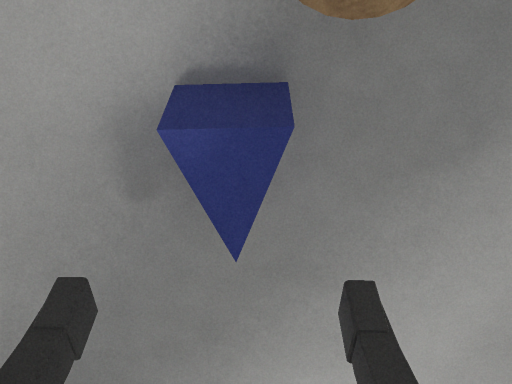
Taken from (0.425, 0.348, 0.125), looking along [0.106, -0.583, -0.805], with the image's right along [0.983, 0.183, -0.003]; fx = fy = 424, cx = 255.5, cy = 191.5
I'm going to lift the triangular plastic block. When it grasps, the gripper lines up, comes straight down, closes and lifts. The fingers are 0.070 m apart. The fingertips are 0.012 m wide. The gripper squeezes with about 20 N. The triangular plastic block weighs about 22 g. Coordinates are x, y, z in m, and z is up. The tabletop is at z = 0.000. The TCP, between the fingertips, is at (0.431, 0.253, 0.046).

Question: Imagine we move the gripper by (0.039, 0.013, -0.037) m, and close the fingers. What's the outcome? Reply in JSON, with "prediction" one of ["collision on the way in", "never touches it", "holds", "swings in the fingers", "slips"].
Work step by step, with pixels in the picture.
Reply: Open fingertips: (240, 200) and (442, 203)
Their height above the table: 0.009 m
Way in: a finger hits the triangular plastic block at (235, 222).
Answer: {"prediction": "collision on the way in"}
